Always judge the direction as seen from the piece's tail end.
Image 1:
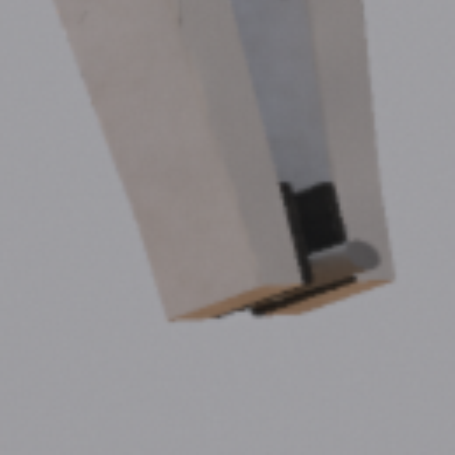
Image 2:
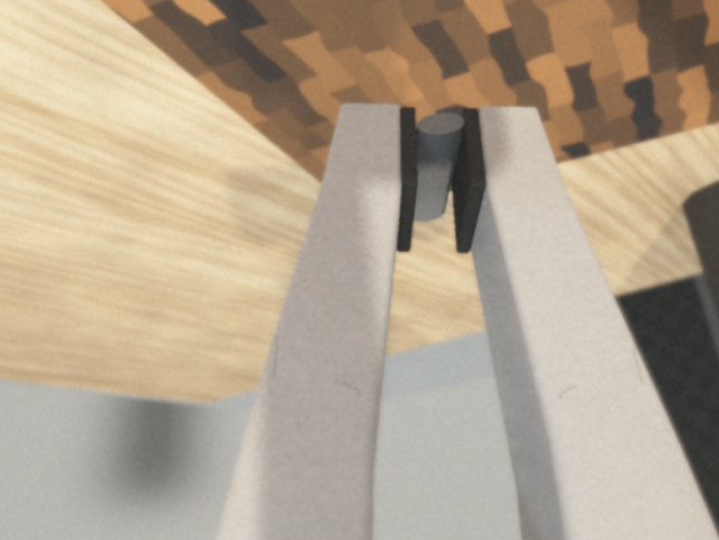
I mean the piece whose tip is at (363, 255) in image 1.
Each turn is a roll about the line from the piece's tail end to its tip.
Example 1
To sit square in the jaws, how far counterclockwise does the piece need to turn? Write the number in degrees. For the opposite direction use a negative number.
-12
